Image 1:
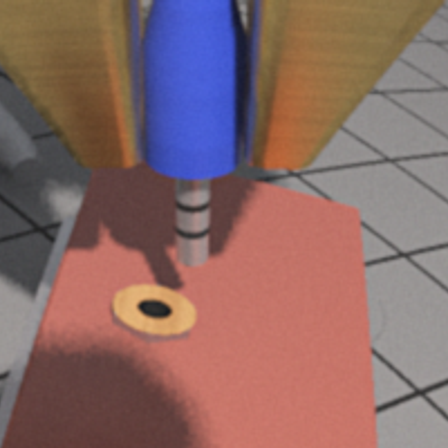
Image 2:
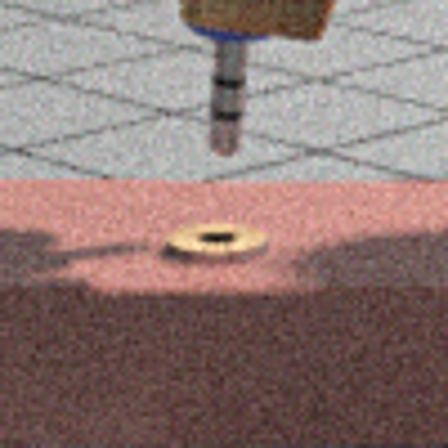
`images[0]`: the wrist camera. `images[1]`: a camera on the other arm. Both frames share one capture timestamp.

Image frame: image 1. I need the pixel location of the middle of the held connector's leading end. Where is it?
(192, 260)
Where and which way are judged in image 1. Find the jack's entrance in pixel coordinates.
(154, 309)
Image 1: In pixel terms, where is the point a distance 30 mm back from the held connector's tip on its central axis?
(194, 17)
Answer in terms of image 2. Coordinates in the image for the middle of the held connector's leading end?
(224, 151)
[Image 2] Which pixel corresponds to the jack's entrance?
(217, 238)
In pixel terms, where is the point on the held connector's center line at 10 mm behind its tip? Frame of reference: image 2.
(230, 59)
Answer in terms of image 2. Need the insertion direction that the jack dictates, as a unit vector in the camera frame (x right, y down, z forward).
[-0.01, 0.92, 0.39]
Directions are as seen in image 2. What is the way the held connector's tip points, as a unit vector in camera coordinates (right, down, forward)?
[-0.09, 0.82, 0.56]
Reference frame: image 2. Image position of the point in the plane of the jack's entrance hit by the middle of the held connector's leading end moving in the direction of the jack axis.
(225, 230)
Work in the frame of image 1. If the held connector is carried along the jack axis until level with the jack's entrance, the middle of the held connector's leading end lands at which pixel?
(176, 317)
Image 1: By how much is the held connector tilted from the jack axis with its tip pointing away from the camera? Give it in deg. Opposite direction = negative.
+5
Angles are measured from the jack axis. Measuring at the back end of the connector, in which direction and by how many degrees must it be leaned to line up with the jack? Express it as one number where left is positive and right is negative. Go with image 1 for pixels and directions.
-11°
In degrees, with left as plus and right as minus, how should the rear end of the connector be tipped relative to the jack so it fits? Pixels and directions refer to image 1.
-11°
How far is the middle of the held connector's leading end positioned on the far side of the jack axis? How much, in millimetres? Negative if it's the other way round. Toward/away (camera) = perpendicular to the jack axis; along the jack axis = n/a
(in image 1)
-0.7
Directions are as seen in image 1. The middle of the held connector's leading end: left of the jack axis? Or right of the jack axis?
right
